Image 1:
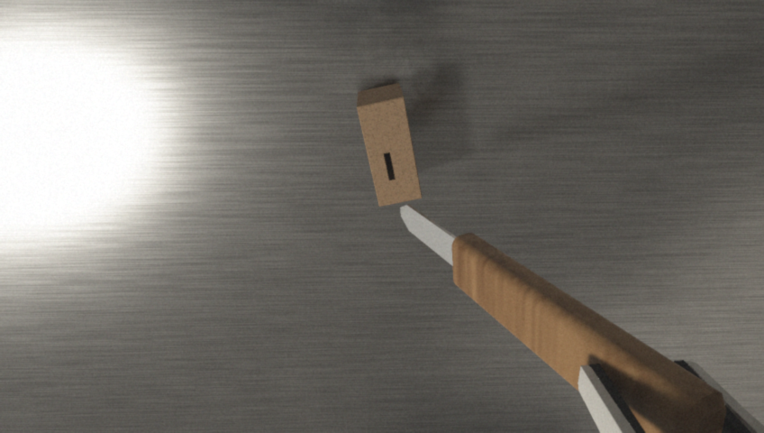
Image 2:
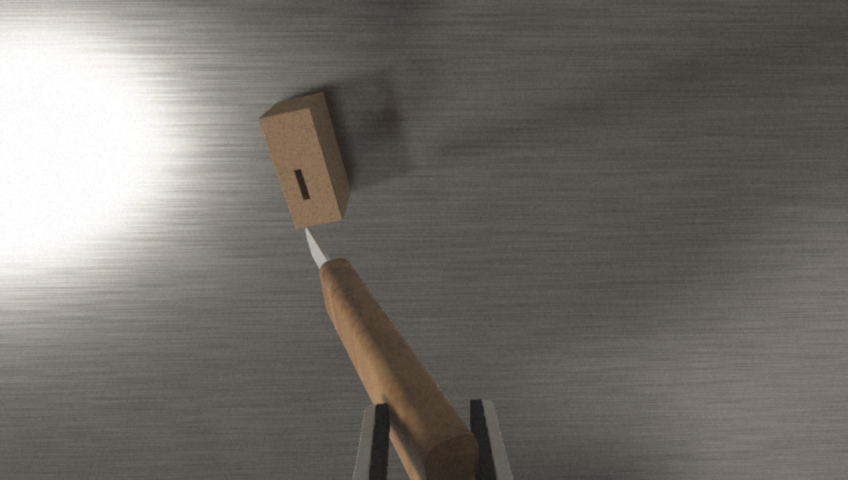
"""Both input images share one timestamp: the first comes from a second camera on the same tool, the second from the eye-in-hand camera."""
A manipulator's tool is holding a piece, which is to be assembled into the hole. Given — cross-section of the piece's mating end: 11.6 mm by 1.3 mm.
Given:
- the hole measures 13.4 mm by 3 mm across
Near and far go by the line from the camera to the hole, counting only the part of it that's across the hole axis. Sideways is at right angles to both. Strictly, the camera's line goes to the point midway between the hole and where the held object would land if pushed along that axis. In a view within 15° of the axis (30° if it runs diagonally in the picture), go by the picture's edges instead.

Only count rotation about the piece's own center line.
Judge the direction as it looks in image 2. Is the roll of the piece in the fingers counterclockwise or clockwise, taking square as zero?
Counterclockwise
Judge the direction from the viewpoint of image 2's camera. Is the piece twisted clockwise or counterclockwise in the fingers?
Counterclockwise
